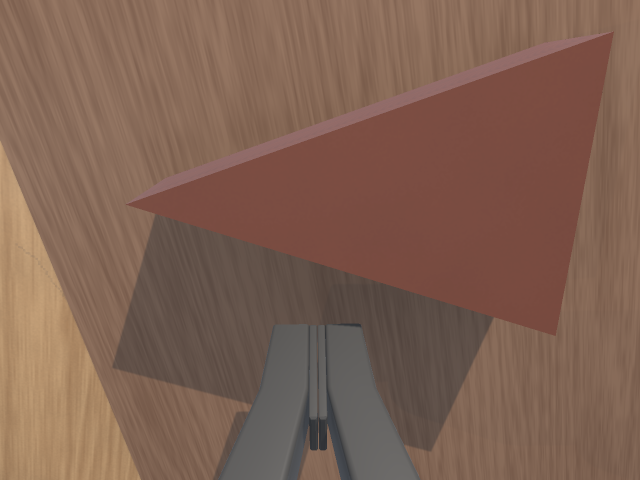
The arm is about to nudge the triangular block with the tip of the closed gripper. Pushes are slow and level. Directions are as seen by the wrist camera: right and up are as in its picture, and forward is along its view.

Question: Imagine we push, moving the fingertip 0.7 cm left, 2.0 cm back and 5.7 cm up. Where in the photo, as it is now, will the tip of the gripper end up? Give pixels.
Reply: (286, 119)

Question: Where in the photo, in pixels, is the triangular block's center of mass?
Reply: (416, 187)

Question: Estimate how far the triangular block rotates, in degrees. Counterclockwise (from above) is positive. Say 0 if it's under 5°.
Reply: -40

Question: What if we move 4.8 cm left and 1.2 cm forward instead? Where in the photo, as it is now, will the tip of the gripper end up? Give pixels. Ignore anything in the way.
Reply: (161, 332)

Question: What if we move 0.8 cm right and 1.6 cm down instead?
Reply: (346, 397)

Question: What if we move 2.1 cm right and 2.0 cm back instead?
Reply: (405, 361)

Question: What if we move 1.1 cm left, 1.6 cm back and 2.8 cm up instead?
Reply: (272, 240)

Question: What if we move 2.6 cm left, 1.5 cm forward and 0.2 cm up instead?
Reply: (234, 325)
